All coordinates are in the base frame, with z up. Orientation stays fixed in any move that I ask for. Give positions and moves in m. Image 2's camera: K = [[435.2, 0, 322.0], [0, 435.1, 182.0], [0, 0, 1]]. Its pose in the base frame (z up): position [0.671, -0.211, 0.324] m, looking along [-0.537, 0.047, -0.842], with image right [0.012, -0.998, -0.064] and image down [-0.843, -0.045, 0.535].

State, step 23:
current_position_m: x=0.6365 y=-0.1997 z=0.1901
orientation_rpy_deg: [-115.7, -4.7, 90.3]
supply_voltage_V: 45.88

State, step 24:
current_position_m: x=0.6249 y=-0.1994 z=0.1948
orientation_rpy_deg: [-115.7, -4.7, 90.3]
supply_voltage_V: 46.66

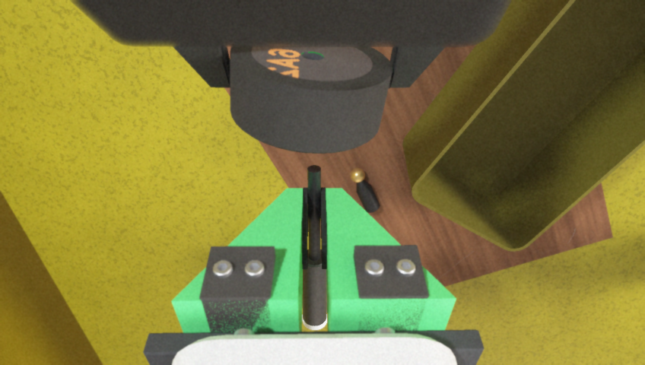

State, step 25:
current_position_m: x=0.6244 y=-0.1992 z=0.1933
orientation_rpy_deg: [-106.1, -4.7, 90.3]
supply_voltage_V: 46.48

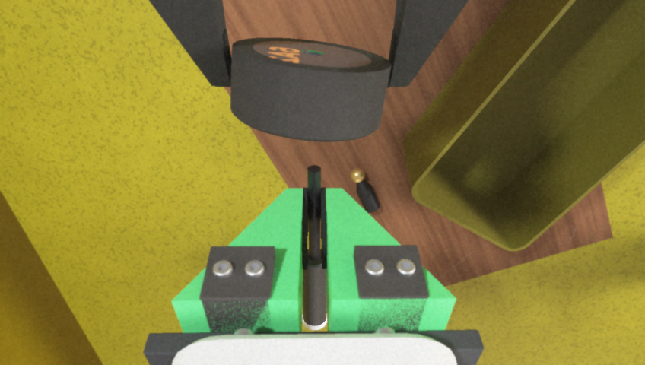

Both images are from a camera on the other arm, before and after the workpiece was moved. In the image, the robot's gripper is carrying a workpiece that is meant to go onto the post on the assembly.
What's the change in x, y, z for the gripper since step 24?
x=-0.0005 y=0.0002 z=-0.0015
